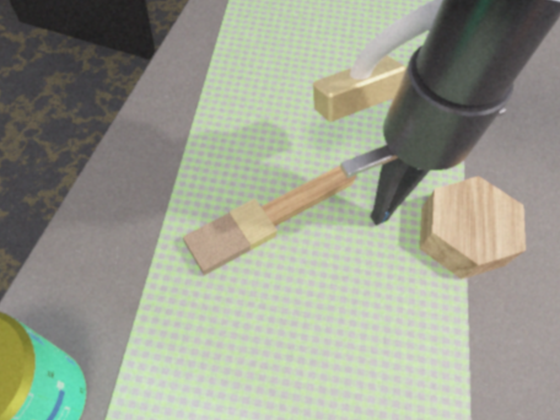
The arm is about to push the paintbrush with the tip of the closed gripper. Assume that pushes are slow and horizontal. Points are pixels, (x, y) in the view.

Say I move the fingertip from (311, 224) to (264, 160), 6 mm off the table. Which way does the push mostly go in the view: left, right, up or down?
up

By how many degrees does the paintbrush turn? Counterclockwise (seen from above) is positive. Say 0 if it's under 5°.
43
